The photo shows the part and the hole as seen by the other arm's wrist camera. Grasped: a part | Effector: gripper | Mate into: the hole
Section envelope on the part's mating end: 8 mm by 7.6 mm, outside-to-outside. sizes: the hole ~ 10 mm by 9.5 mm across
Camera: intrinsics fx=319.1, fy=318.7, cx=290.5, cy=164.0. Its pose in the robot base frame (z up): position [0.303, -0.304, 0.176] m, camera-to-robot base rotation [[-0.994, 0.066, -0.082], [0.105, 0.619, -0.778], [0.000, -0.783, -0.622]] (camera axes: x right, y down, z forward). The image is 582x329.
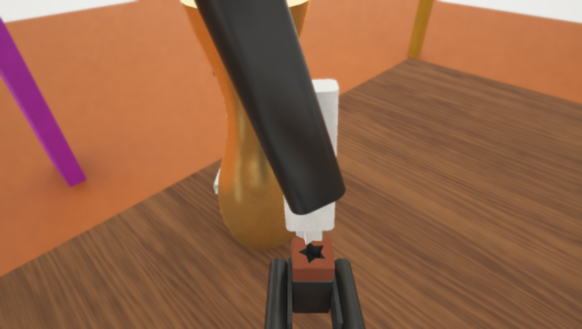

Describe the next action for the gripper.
Swing the part's back end 2.9° right, pivoting on its tip. Move the part 1.1 mm right and 9.4 mm to the far side. Then push it straight in.
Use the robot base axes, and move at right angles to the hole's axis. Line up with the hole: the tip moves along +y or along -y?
-y
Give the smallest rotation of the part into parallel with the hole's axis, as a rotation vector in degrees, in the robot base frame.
[-1, -3, 0]
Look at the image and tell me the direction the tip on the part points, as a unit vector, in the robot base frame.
[-0.04, 0.10, -0.99]
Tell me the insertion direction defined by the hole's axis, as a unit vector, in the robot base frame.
[0.01, 0.08, -1.00]
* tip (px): (310, 235)
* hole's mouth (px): (312, 251)
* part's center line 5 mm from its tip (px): (309, 223)
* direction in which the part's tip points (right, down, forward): [0.05, 0.83, 0.55]
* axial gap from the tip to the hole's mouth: 18.2 mm
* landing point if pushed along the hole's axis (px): (308, 273)
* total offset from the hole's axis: 9.5 mm
